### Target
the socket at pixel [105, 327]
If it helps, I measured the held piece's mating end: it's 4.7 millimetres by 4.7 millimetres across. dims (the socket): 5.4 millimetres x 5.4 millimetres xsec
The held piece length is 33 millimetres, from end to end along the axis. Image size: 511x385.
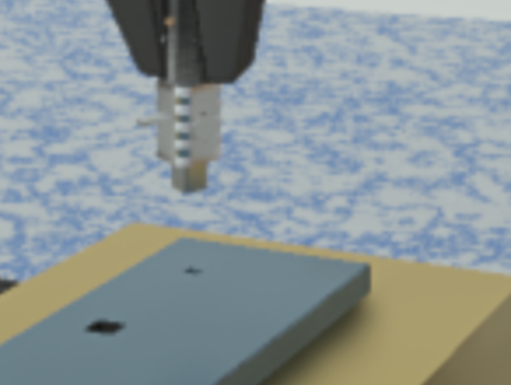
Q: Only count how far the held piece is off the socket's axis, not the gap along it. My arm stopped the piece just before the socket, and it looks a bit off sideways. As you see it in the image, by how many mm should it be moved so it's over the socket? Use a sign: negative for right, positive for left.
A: +14 mm

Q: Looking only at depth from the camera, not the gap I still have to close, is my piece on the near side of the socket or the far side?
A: It's on the far side.

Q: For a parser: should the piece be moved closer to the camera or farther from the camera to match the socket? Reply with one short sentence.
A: It should be moved closer to the camera.

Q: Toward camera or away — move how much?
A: 21 mm toward the camera.

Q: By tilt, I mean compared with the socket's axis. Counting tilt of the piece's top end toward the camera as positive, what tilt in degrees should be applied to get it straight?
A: -6°

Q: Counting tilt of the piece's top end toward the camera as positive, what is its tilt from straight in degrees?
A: 6°
